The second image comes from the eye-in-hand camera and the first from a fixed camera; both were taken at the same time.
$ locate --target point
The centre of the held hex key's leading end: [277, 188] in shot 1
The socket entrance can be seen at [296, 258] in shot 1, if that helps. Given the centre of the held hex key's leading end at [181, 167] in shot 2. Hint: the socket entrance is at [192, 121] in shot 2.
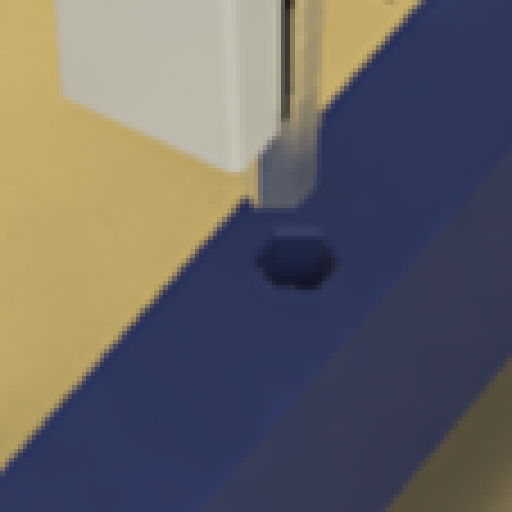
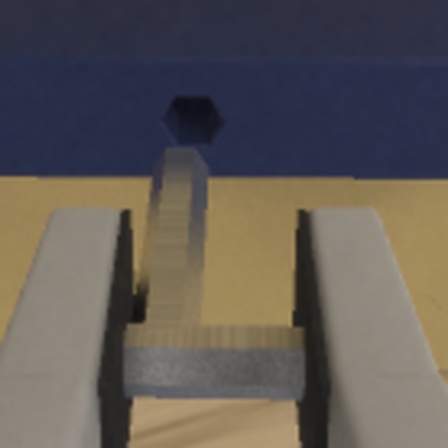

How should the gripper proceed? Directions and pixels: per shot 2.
Move the held hex key 1.0 mm to the right and 3.3 mm nearer to the camera. Then slide it straight in.
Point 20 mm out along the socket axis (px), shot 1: [302, 109]
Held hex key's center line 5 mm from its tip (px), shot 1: [278, 150]
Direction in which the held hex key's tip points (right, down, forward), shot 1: [-0.06, 0.70, 0.71]
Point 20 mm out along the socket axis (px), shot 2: [187, 197]
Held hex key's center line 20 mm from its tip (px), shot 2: [173, 251]
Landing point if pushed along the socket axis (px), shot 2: [183, 142]
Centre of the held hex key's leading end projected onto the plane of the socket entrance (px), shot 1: [275, 237]

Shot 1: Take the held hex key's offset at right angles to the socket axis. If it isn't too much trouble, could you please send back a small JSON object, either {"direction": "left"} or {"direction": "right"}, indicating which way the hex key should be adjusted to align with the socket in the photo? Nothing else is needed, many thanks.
{"direction": "right"}
